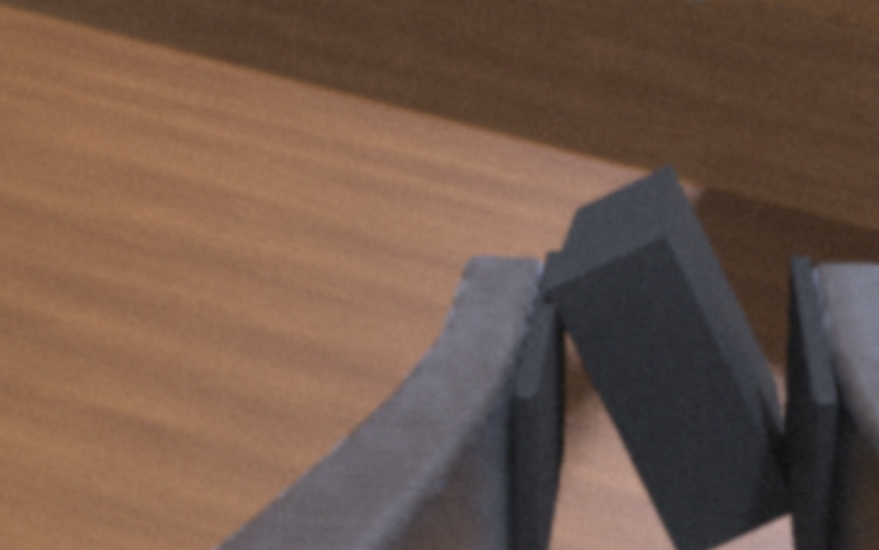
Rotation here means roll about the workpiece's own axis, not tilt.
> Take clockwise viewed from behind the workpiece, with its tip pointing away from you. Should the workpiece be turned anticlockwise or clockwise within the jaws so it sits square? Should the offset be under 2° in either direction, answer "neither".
Clockwise
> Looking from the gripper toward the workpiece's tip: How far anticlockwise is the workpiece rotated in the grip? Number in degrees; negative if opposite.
+27
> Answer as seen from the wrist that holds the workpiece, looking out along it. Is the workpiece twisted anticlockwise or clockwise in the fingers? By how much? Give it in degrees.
27° anticlockwise
